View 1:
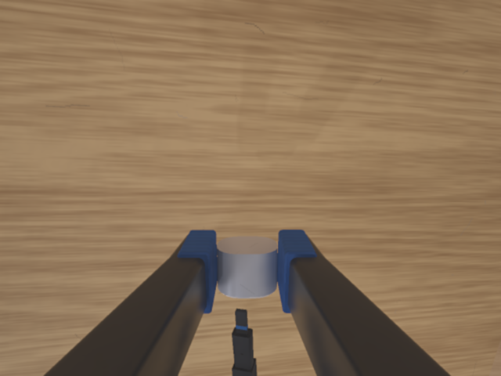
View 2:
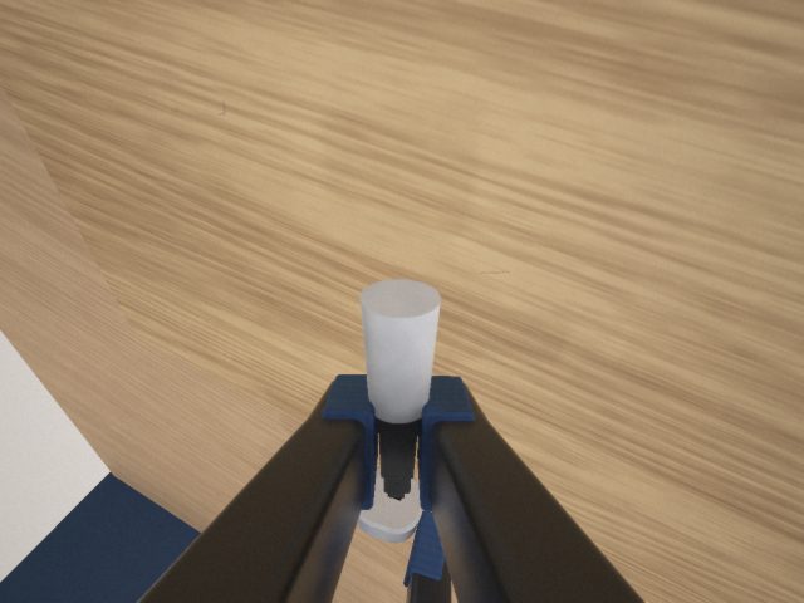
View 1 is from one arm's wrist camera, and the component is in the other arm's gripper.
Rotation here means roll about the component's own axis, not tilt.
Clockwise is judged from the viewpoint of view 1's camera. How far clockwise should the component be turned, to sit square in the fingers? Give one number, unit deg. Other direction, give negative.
0

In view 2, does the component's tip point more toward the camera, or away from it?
away
